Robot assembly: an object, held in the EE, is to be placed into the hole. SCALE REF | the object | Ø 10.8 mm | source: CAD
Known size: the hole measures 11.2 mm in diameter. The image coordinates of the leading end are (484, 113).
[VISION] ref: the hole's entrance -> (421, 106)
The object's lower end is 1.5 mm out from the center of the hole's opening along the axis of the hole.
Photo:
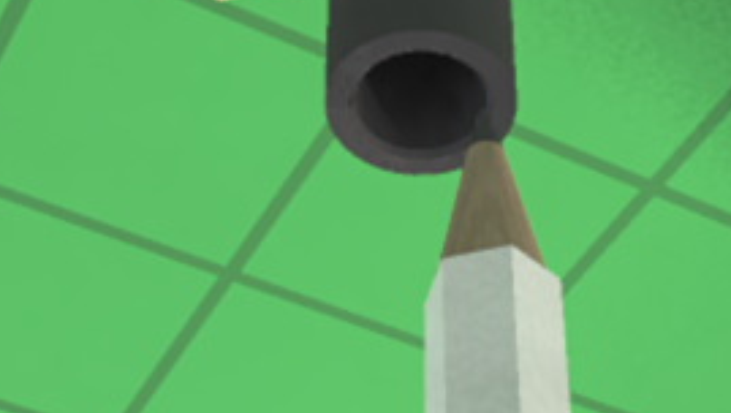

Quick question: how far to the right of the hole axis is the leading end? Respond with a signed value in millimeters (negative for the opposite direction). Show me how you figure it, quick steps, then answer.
Leading end at (484, 113), hole at (421, 106)
Gap along the axis ≈ 1.5 mm
Pushed straight in, it lands at (483, 101)
Its miss has a component of 62.7 px right
Scale that way ≈ 11.85 px/mm
Offset = 62.7 / 11.85 = 5.3 mm
Final answer: 5.3

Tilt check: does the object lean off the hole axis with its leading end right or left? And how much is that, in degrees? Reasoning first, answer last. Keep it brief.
Leading end at (484, 113)
20 mm back along its center line: (491, 288)
If it were straight, that would be at (491, 288)
The difference has a component of 0.0 px left
At about 12.96 px/mm, that's 0.0 / 12.96 = 0.0 mm
Its tail end leans asin(0.0 / 20) = 0° that way
Final answer: 0°

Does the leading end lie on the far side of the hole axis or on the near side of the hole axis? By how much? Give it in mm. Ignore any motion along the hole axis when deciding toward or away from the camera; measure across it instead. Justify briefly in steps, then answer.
Leading end at (484, 113), hole at (421, 106)
Gap along the axis ≈ 1.5 mm
Pushed straight in, it lands at (483, 101)
Its miss has a component of 3.0 px to the near side
Scale that way ≈ 8.9 px/mm
Offset = 3.0 / 8.9 = 0.3 mm
Final answer: near side, 0.3 mm
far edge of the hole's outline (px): (423, 154)
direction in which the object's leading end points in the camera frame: [-0.02, -0.75, 0.66]
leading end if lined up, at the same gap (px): (421, 118)
